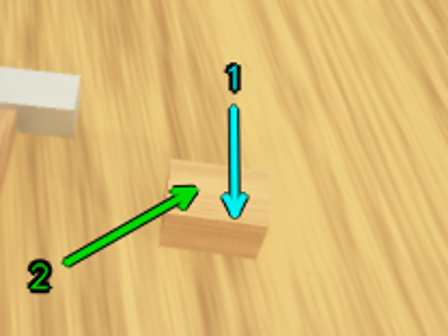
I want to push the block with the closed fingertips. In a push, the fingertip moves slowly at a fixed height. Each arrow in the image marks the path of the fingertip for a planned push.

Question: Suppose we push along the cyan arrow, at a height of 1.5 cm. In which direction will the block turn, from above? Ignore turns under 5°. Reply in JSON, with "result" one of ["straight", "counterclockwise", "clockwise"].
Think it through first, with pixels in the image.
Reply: The push goes from [233, 108] to [234, 213].
In the image, it goes mostly down.
The center of mass is at [213, 209]. Projected to the push's height, it's at [214, 205].
The push's line passes right of the center of mass.
Pushing down, right of the center of mass, turns it clockwise.
Answer: {"result": "clockwise"}
